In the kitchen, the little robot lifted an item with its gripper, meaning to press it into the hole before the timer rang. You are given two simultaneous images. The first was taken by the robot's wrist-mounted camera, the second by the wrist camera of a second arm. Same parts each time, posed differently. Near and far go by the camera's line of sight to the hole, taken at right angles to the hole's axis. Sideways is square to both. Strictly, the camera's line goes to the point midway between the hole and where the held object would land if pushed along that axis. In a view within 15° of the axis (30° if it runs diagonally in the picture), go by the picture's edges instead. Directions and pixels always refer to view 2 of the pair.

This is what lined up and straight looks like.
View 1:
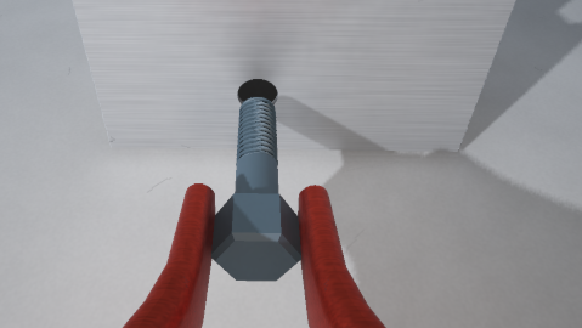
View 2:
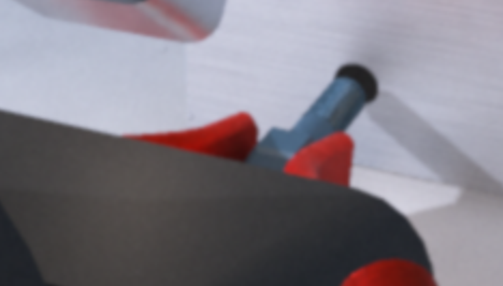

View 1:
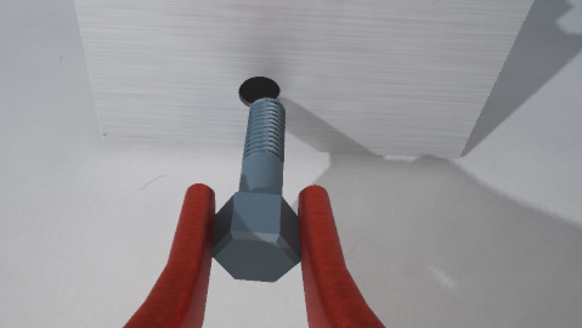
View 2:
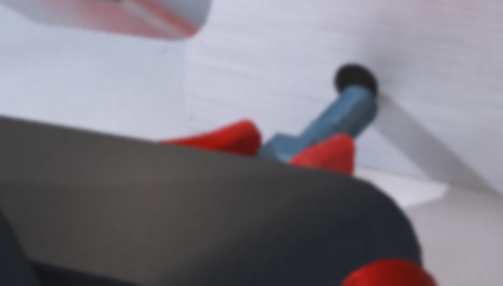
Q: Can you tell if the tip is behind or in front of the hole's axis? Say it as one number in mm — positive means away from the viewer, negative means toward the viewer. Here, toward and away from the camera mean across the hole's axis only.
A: 1.1

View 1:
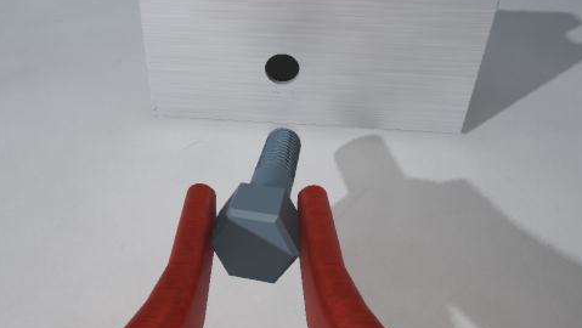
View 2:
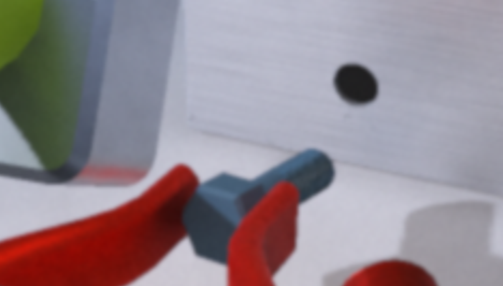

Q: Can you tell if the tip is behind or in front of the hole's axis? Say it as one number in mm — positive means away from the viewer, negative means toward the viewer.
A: 3.8

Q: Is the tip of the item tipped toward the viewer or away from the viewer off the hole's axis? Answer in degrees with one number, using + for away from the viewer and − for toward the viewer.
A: 5

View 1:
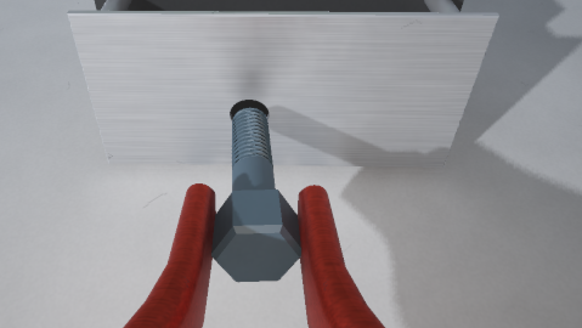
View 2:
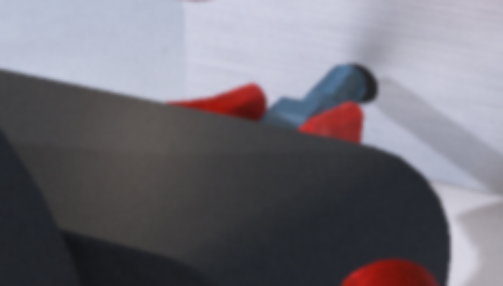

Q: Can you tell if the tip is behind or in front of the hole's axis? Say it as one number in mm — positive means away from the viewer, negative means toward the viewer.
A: -2.7

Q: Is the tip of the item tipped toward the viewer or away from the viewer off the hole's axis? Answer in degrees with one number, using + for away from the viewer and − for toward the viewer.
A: 7
